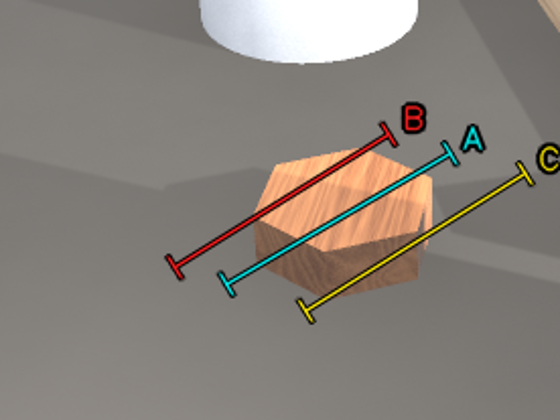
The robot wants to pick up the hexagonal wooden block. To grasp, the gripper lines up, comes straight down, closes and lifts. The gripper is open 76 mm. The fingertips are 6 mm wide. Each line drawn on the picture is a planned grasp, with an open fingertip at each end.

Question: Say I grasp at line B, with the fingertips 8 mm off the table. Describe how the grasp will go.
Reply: A finger catches its edge, and pushes it aside.
